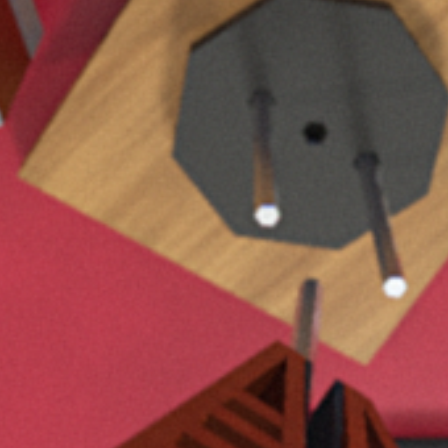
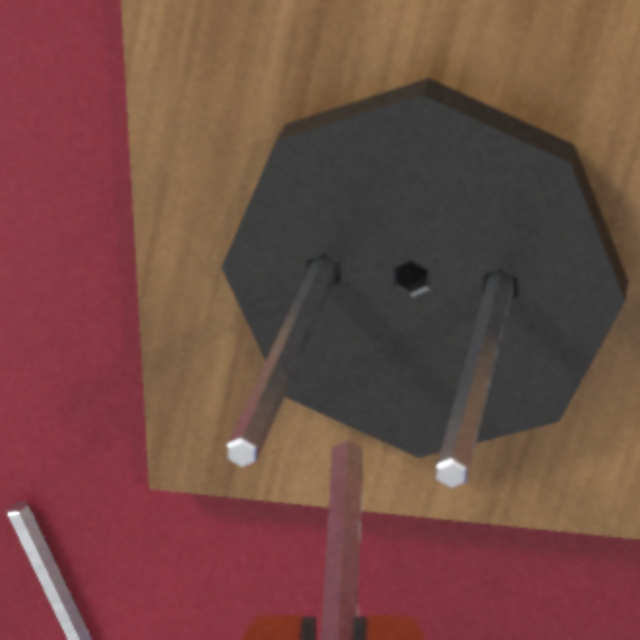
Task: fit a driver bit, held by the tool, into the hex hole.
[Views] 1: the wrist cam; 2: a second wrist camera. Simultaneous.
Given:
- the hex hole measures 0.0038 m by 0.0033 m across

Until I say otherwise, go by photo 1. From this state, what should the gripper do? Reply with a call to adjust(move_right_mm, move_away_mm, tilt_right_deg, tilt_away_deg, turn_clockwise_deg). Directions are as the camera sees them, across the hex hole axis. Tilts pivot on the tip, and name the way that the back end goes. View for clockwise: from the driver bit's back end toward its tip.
adjust(3.2, -2.3, 5, 9, 0)
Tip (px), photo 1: [311, 287]
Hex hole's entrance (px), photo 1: [314, 132]
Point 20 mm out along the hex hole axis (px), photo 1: [323, 192]
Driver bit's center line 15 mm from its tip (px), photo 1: [304, 342]
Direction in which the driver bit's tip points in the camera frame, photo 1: [0.05, -0.15, 0.99]
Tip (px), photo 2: [347, 453]
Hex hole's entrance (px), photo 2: [411, 278]
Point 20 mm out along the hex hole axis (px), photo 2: [378, 372]
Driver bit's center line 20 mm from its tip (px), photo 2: [340, 606]
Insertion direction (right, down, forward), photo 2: [0.17, -0.39, 0.91]
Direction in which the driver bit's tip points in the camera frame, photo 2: [0.00, -0.45, 0.89]
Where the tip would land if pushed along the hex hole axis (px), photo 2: [420, 248]
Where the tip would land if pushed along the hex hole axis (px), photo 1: [296, 148]
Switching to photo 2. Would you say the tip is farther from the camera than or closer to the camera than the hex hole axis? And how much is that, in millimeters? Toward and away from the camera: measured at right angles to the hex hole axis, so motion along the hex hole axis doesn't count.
Closer, 3.9 mm
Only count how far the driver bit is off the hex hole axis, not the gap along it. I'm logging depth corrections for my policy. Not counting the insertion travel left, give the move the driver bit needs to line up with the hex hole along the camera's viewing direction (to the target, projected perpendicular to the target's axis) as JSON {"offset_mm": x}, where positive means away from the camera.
{"offset_mm": 3.9}
